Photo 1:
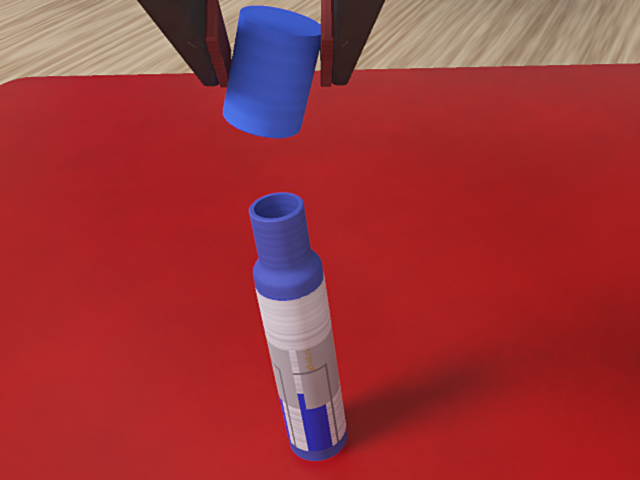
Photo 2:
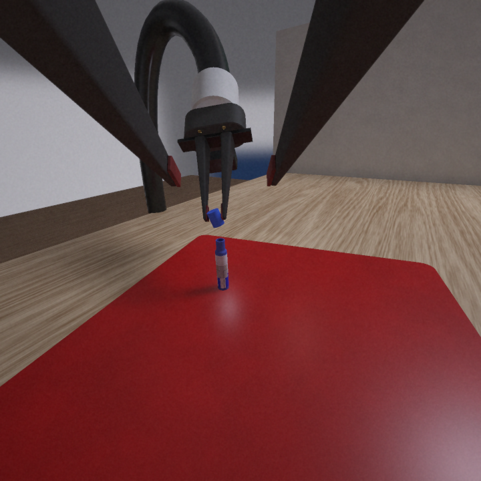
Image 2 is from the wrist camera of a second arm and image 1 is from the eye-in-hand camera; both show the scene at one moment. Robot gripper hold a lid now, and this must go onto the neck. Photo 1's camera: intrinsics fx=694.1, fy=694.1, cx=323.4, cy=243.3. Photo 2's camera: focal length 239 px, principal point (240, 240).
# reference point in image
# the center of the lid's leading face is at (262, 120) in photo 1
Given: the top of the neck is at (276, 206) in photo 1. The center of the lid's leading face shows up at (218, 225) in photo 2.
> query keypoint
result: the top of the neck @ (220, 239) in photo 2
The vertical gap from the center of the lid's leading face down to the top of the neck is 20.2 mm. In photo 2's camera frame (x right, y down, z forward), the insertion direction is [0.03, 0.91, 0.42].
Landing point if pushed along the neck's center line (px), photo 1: (277, 208)
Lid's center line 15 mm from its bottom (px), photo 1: (277, 46)
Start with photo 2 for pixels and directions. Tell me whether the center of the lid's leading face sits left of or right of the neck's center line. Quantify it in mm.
0 mm
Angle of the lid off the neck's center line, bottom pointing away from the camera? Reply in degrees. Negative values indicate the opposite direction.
-3
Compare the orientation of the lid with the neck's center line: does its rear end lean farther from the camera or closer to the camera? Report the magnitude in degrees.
Farther, 3 degrees
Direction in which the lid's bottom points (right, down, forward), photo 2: [0.37, 0.85, 0.37]
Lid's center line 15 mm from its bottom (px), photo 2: (214, 214)
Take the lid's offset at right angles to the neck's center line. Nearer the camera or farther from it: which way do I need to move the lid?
Nearer the camera.
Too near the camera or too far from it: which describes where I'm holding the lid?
Too far from it.
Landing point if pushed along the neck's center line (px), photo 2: (219, 239)
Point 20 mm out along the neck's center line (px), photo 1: (260, 119)
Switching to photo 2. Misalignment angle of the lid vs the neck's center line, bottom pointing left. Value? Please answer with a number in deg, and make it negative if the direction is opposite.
-20
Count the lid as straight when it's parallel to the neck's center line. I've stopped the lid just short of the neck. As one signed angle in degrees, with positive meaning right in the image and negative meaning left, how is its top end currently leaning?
-20°
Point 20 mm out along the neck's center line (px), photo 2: (219, 225)
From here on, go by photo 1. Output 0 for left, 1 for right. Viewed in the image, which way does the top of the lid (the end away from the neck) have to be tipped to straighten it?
0
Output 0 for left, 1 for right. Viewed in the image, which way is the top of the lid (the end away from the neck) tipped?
1
